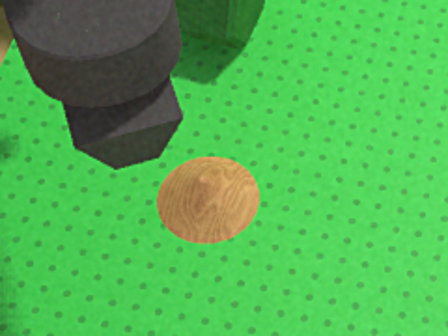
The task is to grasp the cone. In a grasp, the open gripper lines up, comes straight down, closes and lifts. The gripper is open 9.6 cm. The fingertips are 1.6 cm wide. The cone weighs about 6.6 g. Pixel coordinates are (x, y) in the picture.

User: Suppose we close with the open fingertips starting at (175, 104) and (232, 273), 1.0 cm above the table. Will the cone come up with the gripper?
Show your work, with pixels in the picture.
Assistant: Way in: clear.
The fingers overlap it by 0.8 cm from their tips.
They meet a corner or a slope.
That's too steep for friction to hold.
Answer: No
